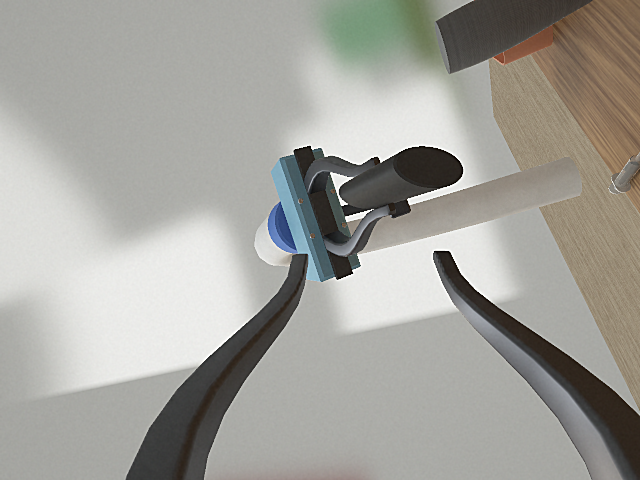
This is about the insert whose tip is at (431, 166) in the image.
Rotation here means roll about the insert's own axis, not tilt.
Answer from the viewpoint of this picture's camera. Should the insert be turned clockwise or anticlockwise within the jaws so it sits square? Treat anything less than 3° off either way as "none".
Anticlockwise
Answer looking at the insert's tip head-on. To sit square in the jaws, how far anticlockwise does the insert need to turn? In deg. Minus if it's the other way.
+18.3
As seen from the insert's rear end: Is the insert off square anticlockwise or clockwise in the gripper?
Anticlockwise
